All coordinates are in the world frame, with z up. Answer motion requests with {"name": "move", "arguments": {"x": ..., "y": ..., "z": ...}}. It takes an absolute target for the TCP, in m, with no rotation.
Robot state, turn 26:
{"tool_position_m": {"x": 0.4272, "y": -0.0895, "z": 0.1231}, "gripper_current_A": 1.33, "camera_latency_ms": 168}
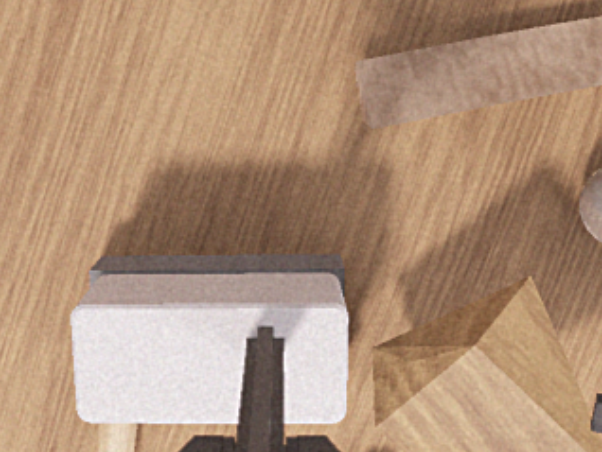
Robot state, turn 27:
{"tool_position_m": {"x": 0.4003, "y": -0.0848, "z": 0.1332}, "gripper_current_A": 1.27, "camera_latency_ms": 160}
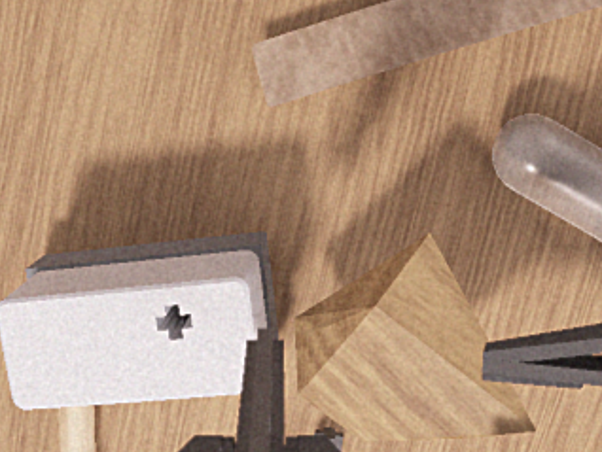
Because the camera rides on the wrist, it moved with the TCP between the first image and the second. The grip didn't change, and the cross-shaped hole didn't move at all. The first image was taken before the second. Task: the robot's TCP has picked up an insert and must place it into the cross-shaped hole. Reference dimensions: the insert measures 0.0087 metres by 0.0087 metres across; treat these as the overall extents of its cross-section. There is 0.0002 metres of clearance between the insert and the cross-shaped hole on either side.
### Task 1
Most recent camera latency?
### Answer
160 ms
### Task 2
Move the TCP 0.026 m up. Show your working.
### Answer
Now at {"x": 0.4003, "y": -0.0848, "z": 0.1332}
Move by {"x": 0.0000, "y": 0.0000, "z": 0.0260}
x: 0.4003 + 0.0000 = 0.4003
y: -0.0848 + 0.0000 = -0.0848
z: 0.1332 + 0.0260 = 0.1592
Answer: {"name": "move", "arguments": {"x": 0.4003, "y": -0.0848, "z": 0.1592}}
